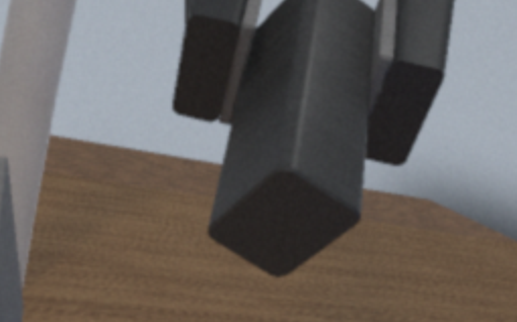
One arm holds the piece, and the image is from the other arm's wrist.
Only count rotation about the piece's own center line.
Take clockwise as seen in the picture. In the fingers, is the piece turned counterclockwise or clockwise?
Clockwise

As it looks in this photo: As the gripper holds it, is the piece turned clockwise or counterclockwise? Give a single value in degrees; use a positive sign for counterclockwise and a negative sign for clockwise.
-25
